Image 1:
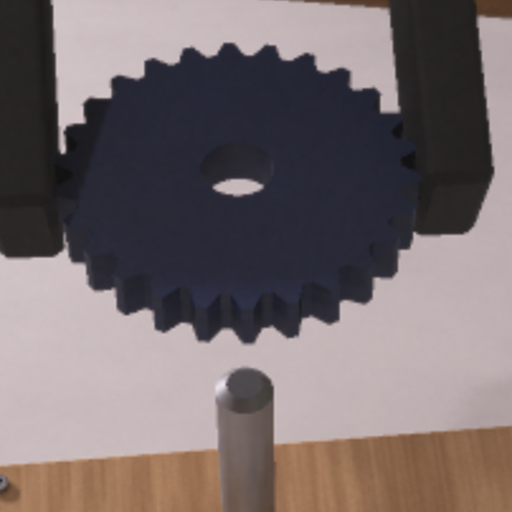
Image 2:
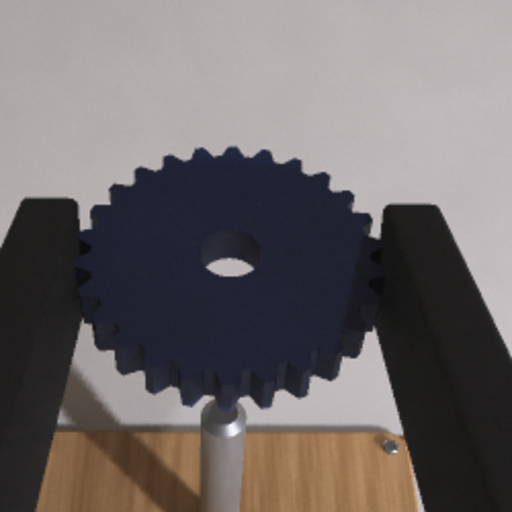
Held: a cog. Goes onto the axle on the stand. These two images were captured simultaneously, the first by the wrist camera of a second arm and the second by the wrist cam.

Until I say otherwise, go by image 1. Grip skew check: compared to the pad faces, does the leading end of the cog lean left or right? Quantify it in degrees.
0°

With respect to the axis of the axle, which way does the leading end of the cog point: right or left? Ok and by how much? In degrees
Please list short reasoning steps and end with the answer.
Leading end at (238, 204)
10 mm back along its center line: (237, 157)
If it were straight, that would be at (237, 157)
The difference has a component of 0.2 px right
At about 6.96 px/mm, that's 0.2 / 6.96 = 0.0 mm
Its tail end leans asin(0.0 / 10) = 0° that way
=> 0°
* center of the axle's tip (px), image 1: (244, 383)
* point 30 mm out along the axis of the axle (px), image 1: (240, 267)
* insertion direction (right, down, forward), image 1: [-0.04, 0.57, 0.82]
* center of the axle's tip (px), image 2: (223, 412)
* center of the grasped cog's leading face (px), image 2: (229, 281)
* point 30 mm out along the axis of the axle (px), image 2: (227, 329)
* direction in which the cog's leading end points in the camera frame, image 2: [-0.02, 0.65, 0.76]
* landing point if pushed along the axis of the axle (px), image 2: (223, 412)
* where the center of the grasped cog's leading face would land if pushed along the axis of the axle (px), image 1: (244, 383)
